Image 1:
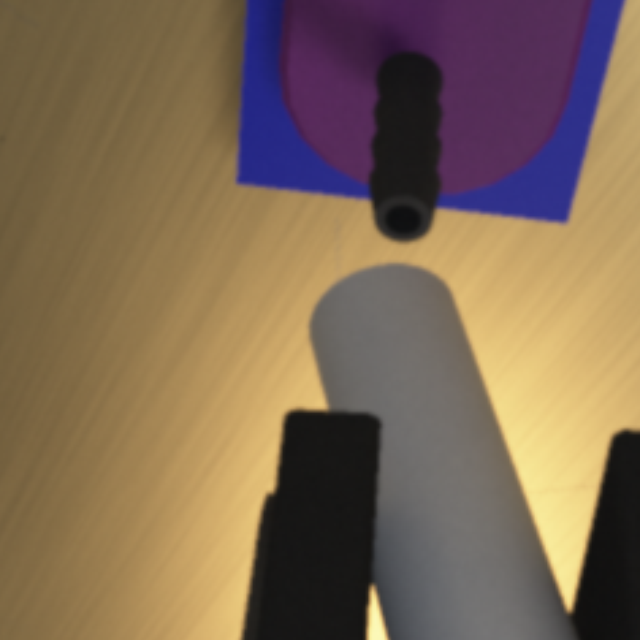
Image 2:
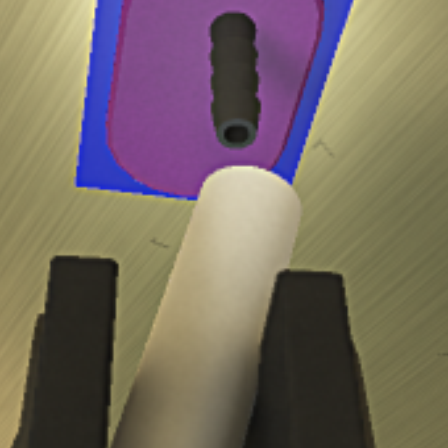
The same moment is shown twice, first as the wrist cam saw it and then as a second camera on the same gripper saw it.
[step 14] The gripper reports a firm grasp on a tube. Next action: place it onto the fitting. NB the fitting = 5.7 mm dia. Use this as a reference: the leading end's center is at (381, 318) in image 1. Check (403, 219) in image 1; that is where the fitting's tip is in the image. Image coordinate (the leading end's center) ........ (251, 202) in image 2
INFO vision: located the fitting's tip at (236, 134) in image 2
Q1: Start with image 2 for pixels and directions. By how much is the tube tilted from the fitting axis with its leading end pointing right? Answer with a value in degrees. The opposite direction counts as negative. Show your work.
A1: Leading end at (251, 202)
20 mm back along its center line: (204, 356)
If it were straight, that would be at (258, 364)
The difference has a component of 53.9 px left
At about 11.29 px/mm, that's 53.9 / 11.29 = 4.8 mm
Its back end leans asin(4.8 / 20) = 14° that way, so its leading end points right
Answer: 14
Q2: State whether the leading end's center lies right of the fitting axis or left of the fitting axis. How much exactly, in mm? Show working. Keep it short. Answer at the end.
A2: Leading end at (251, 202), fitting at (236, 134)
Gap along the axis ≈ 10.7 mm
Pushed straight on, it lands at (247, 132)
Its miss has a component of 11.3 px right
Scale that way ≈ 9.23 px/mm
Offset = 11.3 / 9.23 = 1.2 mm
Answer: 1.2 mm right
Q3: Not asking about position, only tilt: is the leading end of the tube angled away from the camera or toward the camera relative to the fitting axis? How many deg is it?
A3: 2 degrees away
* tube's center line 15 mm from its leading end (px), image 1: (430, 476)
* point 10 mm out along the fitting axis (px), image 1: (399, 309)
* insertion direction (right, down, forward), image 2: [0.03, -0.74, 0.67]
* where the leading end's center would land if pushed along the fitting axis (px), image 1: (387, 223)
